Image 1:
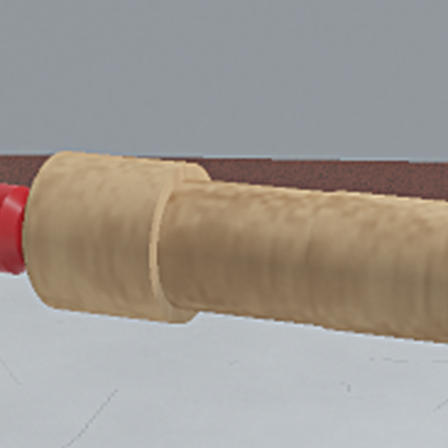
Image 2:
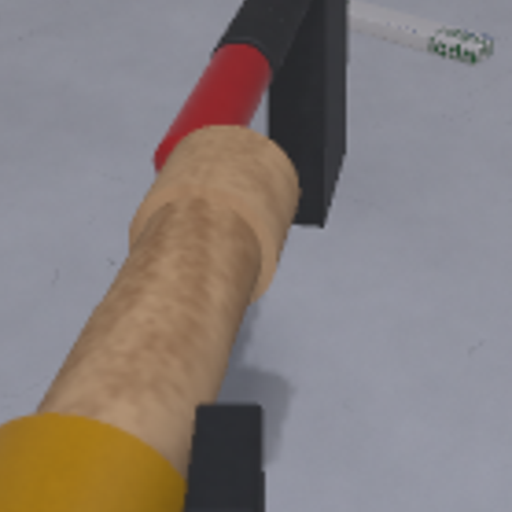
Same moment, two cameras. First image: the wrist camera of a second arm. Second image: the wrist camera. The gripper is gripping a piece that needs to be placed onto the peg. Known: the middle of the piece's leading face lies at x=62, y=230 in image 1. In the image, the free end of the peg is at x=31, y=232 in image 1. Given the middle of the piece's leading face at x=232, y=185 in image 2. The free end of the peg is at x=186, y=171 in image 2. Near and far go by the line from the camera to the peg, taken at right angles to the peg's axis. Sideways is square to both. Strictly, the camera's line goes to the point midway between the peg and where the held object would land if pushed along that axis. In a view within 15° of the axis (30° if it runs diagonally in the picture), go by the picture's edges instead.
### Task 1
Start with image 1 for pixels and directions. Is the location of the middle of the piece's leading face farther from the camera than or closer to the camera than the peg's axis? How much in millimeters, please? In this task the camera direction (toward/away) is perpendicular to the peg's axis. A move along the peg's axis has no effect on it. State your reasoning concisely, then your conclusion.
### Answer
Image 1: leading end at x=62, y=230, peg at x=31, y=232
Image 2: leading end at x=232, y=185, peg at x=186, y=171
Let g be the gap along the axis, d the offset away from image 1's camera, and s the offset downward in image 1
s ≈ -0.9 mm
In image 1 it looks 4.6 mm out along the axis: 0.87 g + 0.5 d = 4.6
In image 2 it looks 8.3 mm across the axis (right is positive): 0.99 d + 0.16 s = 8.3
Solving: g = 0.4 mm, d = 8.5 mm
Answer: farther, 8.5 mm
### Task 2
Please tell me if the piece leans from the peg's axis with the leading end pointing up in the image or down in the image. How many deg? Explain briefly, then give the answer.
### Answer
Leading end at x=62, y=230
50 mm back along its center line: x=361, y=263
If it were straight, that would be at x=361, y=270
The difference has a component of 6.6 px up in the image
At about 6.78 px/mm, that's 6.6 / 6.78 = 1.0 mm
Its rear end leans asin(1.0 / 50) = 1° that way, so its leading end points down in the image
Answer: down, 1°
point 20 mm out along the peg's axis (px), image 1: x=150, y=248
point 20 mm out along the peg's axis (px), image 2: x=153, y=233
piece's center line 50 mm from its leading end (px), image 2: x=148, y=366
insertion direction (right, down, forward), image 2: [0.17, -0.44, 0.88]
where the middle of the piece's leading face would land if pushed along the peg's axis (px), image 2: x=232, y=184
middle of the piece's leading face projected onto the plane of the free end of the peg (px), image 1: x=60, y=230
